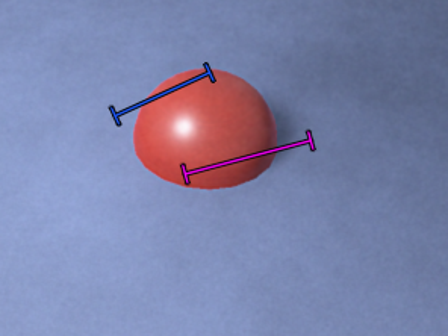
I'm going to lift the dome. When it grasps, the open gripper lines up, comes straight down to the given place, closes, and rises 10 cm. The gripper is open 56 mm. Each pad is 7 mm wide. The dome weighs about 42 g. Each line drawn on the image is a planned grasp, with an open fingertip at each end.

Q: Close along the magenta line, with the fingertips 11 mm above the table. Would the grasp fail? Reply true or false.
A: true
